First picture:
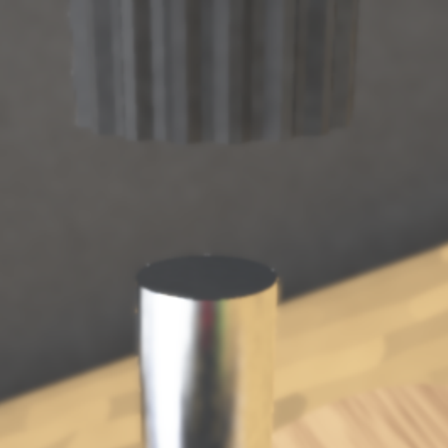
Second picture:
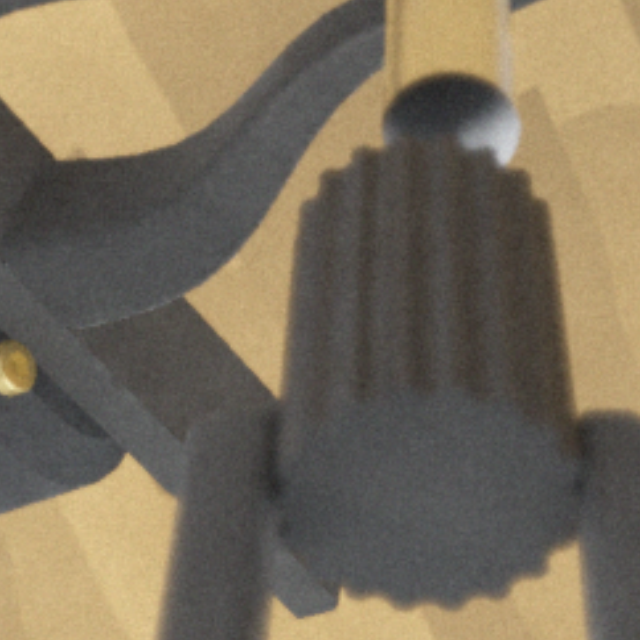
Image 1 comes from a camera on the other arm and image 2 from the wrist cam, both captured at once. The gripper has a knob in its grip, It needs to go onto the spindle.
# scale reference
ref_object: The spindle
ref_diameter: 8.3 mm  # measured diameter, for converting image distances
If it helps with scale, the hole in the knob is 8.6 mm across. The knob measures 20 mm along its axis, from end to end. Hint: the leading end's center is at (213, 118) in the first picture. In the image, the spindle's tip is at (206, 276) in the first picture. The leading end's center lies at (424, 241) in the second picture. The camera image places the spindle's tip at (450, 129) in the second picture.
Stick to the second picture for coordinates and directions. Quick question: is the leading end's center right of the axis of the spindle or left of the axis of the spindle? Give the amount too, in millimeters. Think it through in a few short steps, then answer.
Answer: Leading end at (424, 241), spindle at (450, 129)
Gap along the axis ≈ 9.3 mm
Pushed straight on, it lands at (425, 148)
Its miss has a component of 25.6 px left
Scale that way ≈ 16.62 px/mm
Offset = 25.6 / 16.62 = 1.5 mm
=> 1.5 mm left
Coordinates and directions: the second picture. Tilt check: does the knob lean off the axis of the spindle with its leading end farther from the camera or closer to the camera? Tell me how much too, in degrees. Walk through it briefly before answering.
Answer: If it were straight, the knob would be seen about 37° from end-on
It's seen about 36° from end-on
Its rear end leans 37 - 36 = 1° closer to the camera, so its leading end points farther from the camera
=> 1 deg farther
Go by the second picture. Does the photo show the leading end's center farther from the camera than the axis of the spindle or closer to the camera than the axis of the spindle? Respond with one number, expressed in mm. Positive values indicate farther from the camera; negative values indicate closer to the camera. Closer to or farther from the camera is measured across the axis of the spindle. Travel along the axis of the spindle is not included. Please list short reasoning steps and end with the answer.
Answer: The second picture: leading end at (424, 241), spindle at (450, 129)
The first picture: leading end at (213, 118), spindle at (206, 276)
Let g be the gap along the axis, d the offset away from the second picture's camera, and s the offset to the right in the second picture
s ≈ -1.5 mm
In the second picture it looks 6.2 mm out along the axis: 0.55 g + 0.84 d + 0.01 s = 6.2
In the first picture it looks 8.2 mm out along the axis: 0.95 g - 0.17 d + 0.27 s = 8.2
Solving: g = 9.3 mm, d = 1.3 mm
=> 1.3
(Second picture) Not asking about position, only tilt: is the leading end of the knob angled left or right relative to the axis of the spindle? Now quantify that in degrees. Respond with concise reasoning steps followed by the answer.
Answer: Leading end at (424, 241)
20 mm back along its center line: (428, 498)
If it were straight, that would be at (422, 502)
The difference has a component of 6.1 px right
At about 21.83 px/mm, that's 6.1 / 21.83 = 0.3 mm
Its rear end leans asin(0.3 / 20) = 1° that way, so its leading end points left
=> 1 deg left
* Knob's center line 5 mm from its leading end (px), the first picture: (213, 15)
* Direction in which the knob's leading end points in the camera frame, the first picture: [0.00, 0.90, 0.43]
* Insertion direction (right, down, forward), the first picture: [0.00, 0.89, 0.45]
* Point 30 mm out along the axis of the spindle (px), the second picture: (456, 492)
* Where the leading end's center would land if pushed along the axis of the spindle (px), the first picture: (212, 288)
